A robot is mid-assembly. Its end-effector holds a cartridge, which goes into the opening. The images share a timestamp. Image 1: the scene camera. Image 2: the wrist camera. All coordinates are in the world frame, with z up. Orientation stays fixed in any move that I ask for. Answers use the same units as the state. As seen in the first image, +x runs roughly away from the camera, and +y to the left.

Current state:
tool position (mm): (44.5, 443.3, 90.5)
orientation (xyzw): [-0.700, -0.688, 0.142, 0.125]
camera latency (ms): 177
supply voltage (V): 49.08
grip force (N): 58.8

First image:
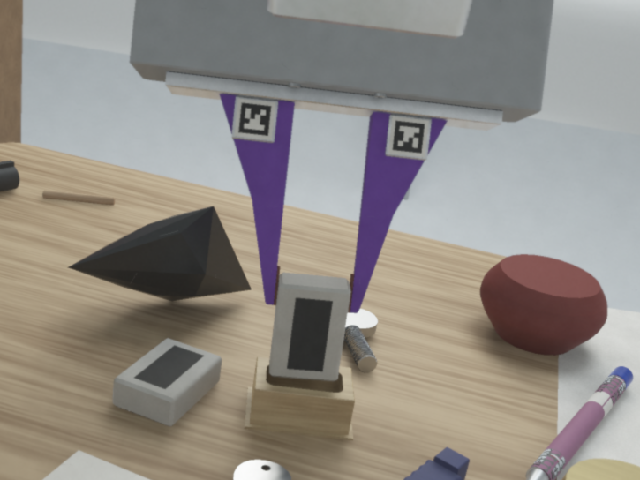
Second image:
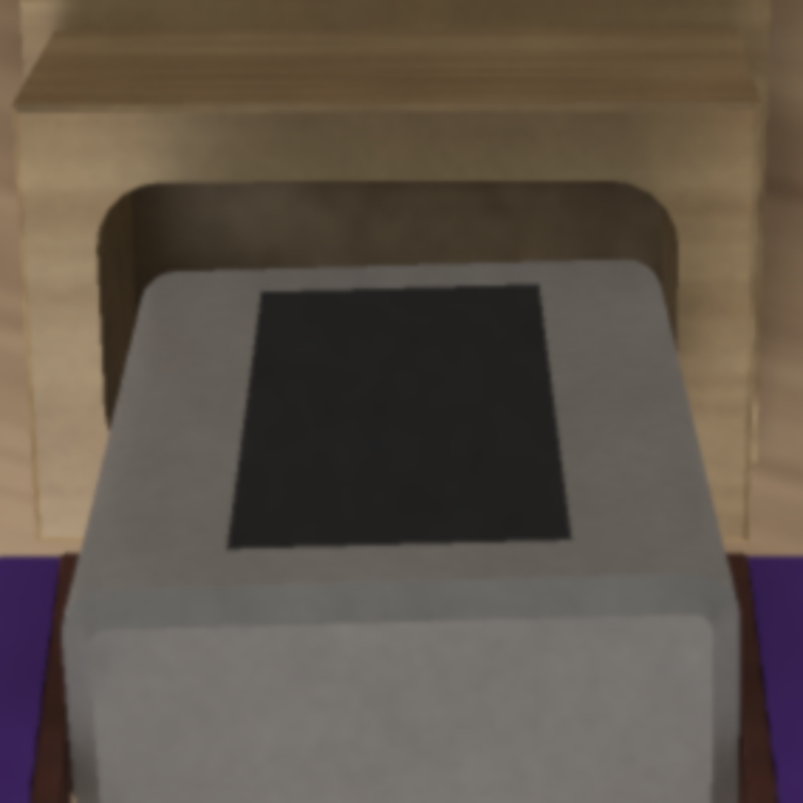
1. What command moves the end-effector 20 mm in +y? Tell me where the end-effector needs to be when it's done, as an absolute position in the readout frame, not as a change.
(44.5, 463.3, 90.5)
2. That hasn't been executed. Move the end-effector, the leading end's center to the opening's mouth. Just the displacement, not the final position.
(-2.1, -0.9, -1.5)
